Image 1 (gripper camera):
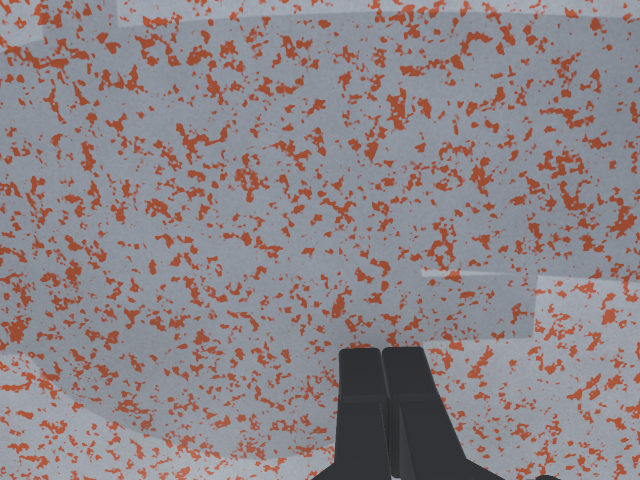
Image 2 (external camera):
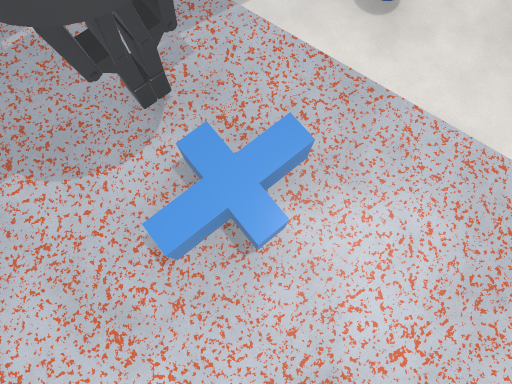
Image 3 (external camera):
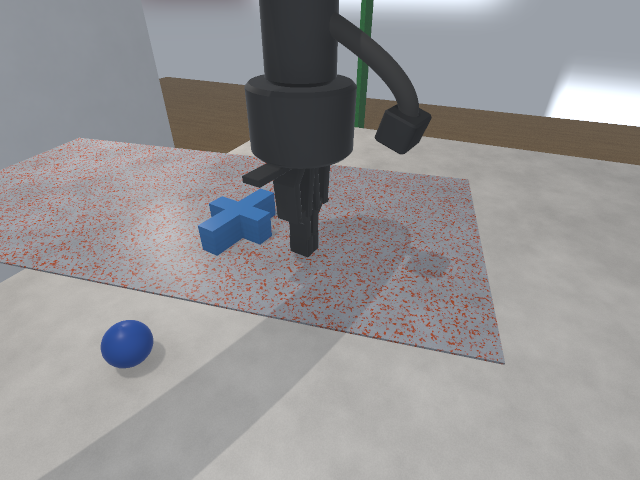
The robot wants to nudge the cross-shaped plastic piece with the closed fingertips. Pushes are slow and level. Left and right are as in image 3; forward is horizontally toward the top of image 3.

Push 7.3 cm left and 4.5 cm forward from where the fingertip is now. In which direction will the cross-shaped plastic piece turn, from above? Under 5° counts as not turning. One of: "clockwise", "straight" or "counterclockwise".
straight
